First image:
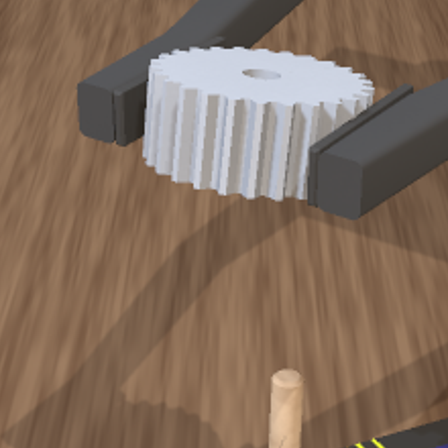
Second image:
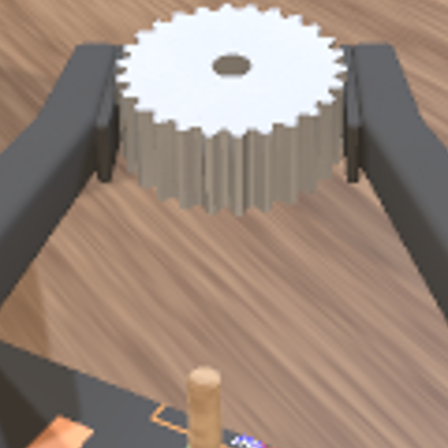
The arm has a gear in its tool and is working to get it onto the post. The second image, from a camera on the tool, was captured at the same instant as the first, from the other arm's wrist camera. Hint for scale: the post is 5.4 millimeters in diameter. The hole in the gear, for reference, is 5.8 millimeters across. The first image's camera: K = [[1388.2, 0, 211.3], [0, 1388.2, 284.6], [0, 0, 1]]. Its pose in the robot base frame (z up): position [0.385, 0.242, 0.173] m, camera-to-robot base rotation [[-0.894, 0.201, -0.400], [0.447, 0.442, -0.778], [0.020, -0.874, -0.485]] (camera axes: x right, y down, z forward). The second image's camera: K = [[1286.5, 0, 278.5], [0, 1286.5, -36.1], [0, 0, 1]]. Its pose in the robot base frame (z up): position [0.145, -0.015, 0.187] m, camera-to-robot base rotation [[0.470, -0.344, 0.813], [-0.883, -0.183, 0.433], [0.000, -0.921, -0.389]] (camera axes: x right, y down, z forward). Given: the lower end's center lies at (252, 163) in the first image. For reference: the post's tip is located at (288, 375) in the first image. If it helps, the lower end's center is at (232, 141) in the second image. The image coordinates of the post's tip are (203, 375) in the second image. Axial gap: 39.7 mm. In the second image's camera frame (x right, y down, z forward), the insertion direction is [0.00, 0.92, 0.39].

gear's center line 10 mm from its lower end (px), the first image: (259, 99)
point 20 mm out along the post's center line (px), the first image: (294, 271)
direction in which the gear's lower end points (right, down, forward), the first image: [-0.09, 0.92, 0.38]
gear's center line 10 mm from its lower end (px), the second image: (232, 87)
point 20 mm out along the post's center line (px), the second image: (200, 272)
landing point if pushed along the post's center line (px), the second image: (236, 351)
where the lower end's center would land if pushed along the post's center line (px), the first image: (244, 380)
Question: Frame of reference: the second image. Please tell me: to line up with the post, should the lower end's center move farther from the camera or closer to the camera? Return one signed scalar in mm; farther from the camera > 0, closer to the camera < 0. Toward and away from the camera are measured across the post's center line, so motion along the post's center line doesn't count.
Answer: -5.5
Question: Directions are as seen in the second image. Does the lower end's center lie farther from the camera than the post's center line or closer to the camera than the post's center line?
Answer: farther
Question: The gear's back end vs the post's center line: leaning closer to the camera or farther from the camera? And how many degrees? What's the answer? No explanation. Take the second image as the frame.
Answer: closer, 7 degrees
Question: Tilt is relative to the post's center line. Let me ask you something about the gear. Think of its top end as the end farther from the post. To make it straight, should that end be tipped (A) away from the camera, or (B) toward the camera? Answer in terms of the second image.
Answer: A
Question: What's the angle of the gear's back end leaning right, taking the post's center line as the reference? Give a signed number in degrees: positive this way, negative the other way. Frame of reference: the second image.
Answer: 0
